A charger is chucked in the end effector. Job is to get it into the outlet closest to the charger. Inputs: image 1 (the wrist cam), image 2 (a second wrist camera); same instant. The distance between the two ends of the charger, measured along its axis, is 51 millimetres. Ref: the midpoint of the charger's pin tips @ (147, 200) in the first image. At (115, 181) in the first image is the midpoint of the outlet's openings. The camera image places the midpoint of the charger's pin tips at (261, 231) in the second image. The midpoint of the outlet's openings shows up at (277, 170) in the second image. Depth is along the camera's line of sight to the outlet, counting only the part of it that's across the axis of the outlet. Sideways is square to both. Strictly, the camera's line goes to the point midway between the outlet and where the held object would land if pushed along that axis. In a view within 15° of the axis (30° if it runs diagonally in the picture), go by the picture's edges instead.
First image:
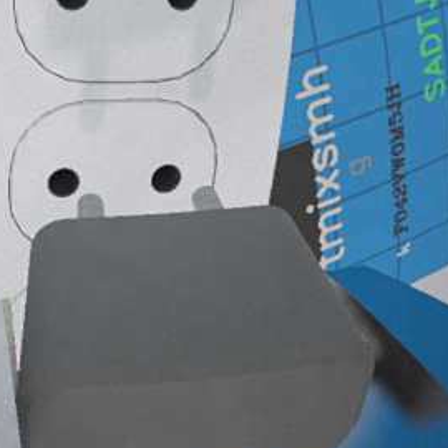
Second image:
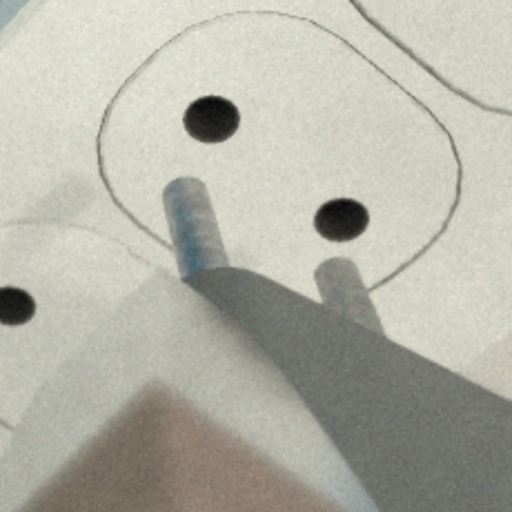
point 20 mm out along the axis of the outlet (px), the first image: (144, 236)
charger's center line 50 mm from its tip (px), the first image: (198, 420)
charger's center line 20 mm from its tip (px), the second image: (319, 402)
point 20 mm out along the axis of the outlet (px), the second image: (308, 297)
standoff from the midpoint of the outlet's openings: 11.2 mm
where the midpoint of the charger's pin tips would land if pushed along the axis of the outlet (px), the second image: (247, 166)
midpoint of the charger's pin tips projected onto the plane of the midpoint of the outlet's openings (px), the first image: (131, 172)
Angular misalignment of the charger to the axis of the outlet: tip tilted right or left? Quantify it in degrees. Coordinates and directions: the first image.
right, 7°
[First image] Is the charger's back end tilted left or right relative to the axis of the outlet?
left
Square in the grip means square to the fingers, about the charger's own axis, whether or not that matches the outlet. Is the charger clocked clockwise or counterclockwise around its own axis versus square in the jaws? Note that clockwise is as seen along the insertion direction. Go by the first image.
counterclockwise
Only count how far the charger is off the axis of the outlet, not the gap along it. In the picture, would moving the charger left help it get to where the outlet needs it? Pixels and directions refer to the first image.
Yes
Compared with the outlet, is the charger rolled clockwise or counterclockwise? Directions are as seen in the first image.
counterclockwise
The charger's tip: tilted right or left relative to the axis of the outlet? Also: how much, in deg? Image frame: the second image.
left, 5°
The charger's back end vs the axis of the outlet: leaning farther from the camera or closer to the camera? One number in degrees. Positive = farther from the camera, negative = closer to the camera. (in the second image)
7
